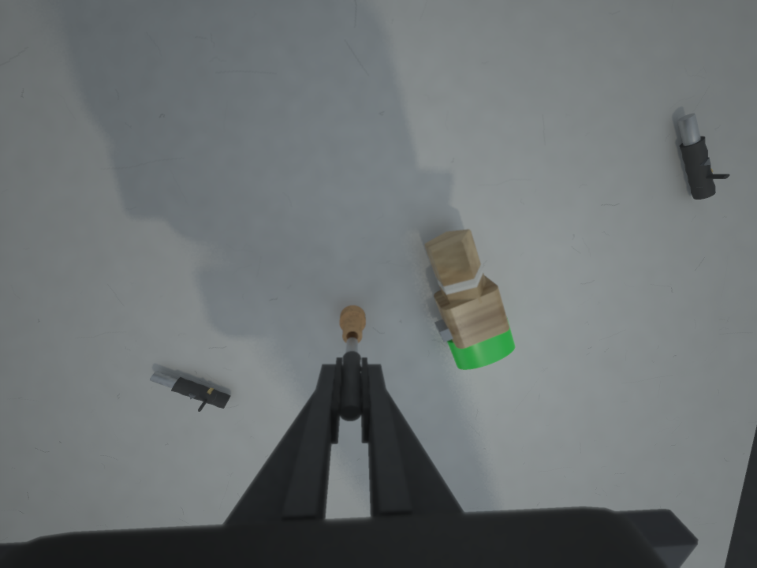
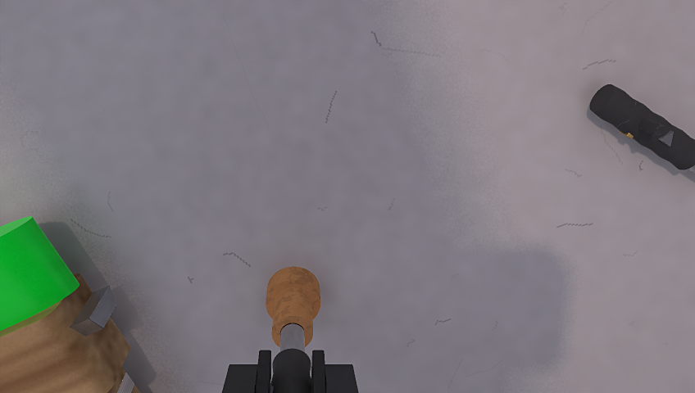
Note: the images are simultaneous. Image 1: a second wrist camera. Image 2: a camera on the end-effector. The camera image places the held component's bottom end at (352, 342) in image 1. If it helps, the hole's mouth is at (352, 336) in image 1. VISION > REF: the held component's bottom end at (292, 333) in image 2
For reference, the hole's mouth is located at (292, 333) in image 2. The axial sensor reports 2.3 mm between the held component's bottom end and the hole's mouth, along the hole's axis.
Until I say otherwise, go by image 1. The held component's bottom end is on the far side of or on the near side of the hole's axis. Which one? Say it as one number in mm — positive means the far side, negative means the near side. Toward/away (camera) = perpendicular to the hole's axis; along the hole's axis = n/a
+1.5
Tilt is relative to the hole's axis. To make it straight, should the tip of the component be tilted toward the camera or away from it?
The tip should be tilted 2° away from the camera.
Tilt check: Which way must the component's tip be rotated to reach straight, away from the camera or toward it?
The tip must be rotated 2° away from the camera.
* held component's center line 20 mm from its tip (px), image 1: (351, 373)
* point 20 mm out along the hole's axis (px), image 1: (351, 364)
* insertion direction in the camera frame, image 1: [-0.07, -0.36, 0.93]
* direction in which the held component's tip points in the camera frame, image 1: [-0.07, -0.40, 0.91]
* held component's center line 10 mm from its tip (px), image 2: (291, 361)
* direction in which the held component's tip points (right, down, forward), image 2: [-0.08, -0.32, 0.95]
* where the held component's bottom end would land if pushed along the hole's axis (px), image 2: (292, 327)
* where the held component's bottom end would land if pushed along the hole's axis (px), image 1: (352, 339)
